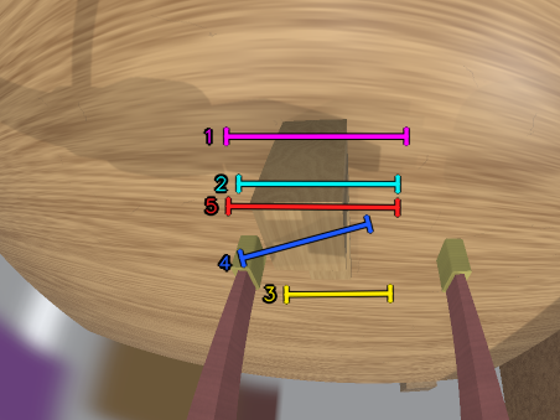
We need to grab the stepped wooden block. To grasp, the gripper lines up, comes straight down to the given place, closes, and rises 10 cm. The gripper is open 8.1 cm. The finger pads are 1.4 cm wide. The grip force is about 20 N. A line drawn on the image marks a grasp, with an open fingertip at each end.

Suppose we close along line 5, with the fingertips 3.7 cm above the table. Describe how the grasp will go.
It's held firmly, and lifts cleanly.
